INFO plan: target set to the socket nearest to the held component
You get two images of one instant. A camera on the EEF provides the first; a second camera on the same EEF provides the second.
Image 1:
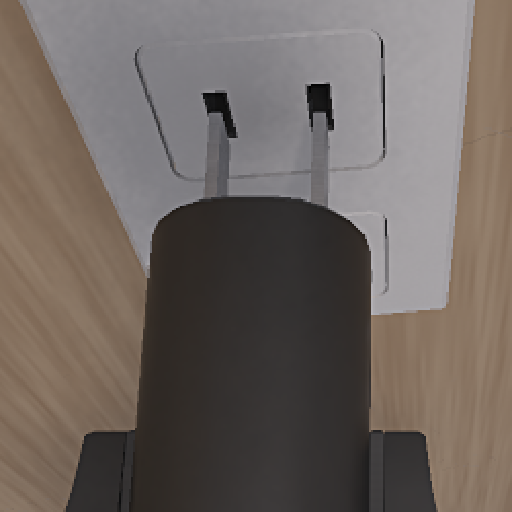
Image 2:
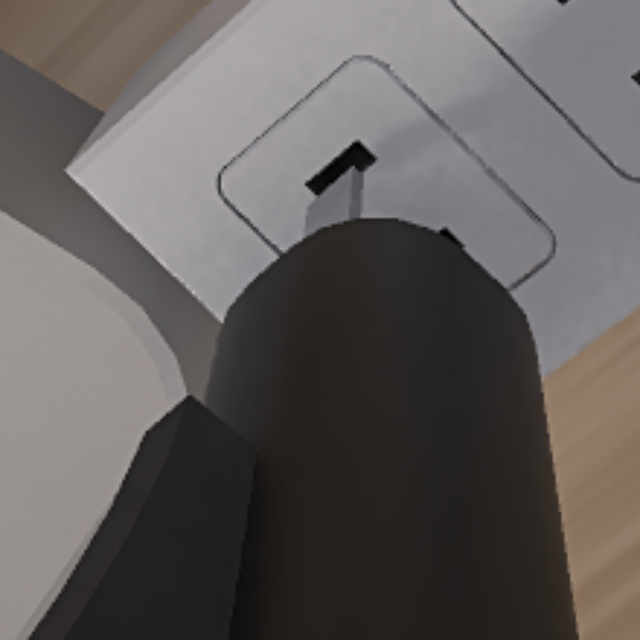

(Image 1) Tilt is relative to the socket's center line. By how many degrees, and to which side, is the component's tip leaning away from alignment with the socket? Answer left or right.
5 degrees, right
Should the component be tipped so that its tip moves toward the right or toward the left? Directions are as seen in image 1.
Its tip should move toward the left.
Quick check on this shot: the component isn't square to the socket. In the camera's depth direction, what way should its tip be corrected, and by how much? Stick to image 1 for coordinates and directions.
Away from the camera, 4°
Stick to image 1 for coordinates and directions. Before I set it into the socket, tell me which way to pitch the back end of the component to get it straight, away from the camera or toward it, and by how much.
Toward the camera by 4°
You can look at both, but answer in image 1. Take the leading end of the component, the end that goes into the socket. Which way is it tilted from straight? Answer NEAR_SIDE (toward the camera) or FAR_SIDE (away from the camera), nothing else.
NEAR_SIDE
